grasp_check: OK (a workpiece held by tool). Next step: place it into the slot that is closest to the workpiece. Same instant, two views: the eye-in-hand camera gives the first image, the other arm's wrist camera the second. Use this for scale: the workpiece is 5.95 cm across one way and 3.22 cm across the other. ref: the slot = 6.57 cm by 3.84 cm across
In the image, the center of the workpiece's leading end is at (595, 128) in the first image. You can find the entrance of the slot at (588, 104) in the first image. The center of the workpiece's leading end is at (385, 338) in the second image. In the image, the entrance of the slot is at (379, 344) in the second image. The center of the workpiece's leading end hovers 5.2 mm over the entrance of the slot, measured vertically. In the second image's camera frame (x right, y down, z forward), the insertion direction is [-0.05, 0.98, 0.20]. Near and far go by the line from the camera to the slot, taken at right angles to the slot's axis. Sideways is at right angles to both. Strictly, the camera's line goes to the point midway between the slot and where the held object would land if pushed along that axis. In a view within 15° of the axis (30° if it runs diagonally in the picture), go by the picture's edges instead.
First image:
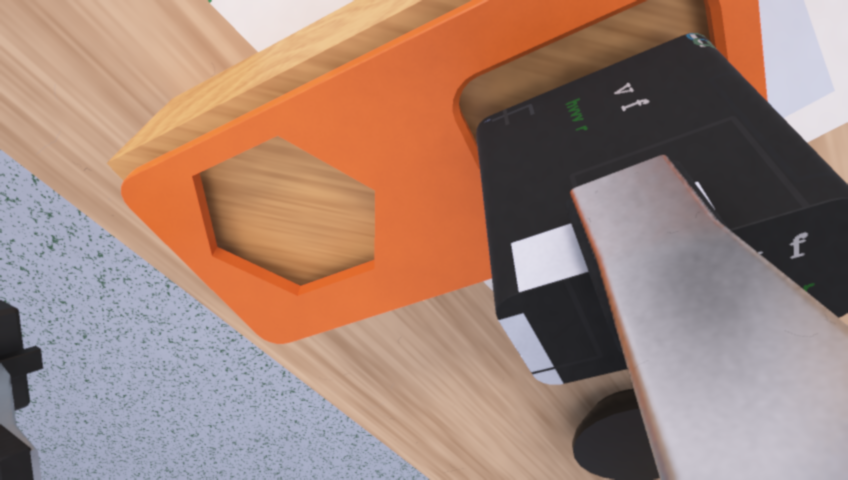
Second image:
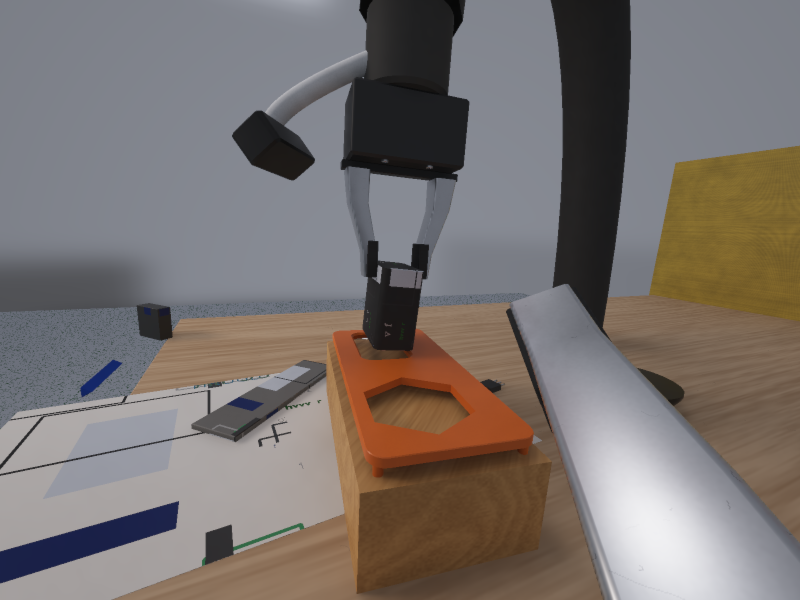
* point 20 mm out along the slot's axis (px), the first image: (606, 139)
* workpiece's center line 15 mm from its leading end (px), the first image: (609, 160)
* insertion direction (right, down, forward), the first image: [0.04, -0.63, 0.78]
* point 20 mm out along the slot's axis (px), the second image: (380, 321)
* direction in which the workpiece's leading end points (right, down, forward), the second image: [-0.13, 0.97, 0.19]
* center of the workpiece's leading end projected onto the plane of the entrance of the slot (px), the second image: (385, 344)
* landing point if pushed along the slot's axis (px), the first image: (591, 120)
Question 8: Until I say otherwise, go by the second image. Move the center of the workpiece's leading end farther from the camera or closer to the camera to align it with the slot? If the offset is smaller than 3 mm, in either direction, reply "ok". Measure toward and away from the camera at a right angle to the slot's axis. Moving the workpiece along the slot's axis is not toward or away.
ok
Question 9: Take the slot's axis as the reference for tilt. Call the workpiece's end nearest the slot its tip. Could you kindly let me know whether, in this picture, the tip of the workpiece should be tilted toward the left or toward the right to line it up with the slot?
The tip should be tilted toward the right.
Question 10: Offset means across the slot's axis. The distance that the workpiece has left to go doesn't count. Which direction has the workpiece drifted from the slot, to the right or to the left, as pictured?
It has drifted to the right.
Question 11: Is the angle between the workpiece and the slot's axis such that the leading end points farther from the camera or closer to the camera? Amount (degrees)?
closer, 1°
